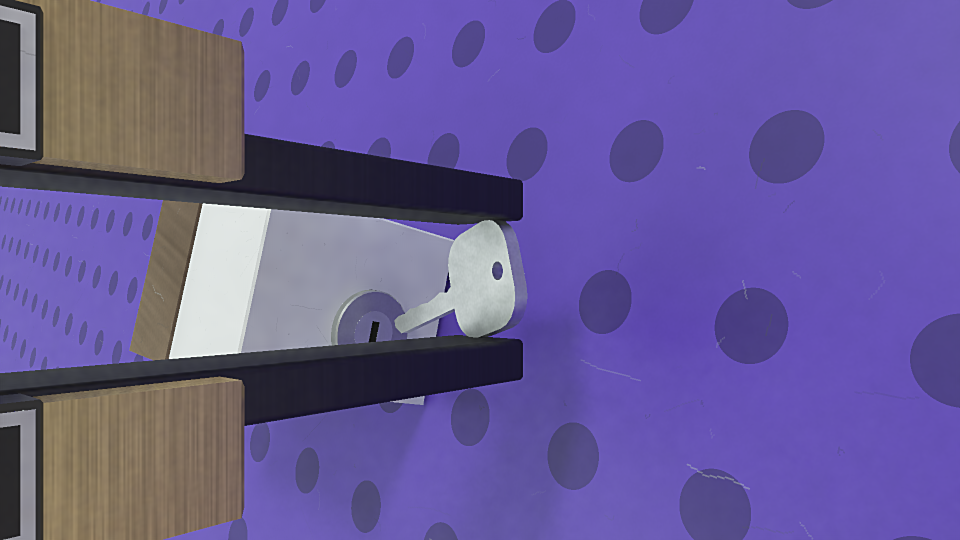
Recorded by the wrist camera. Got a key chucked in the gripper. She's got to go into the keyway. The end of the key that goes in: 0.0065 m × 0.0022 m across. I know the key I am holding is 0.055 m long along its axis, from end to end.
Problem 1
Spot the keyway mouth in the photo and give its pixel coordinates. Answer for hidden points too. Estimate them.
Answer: [373, 333]
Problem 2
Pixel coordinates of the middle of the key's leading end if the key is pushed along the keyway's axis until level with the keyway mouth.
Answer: [377, 319]
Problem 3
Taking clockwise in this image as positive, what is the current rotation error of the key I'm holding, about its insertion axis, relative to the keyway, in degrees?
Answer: -11°
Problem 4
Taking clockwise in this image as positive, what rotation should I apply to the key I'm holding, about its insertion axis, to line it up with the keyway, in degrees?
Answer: +11°
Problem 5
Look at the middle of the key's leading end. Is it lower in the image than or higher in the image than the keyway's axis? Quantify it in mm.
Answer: 3.9 mm higher
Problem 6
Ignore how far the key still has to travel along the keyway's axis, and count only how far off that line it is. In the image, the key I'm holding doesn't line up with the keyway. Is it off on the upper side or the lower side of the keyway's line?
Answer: upper
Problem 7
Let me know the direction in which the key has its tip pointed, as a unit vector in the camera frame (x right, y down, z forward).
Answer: [-0.54, 0.27, 0.80]
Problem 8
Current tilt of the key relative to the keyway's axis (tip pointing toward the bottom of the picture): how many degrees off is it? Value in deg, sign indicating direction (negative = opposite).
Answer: 17
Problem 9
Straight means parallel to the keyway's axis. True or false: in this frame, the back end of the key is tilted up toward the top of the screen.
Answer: True
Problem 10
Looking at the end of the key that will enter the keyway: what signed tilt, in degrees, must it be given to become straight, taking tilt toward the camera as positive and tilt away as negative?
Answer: 13°
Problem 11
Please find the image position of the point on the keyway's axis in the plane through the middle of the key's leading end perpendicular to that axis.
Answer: [394, 337]
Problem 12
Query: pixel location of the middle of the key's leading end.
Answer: [398, 323]
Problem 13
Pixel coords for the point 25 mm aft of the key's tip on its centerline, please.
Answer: [444, 300]
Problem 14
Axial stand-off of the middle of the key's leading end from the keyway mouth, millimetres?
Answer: 10.0 mm
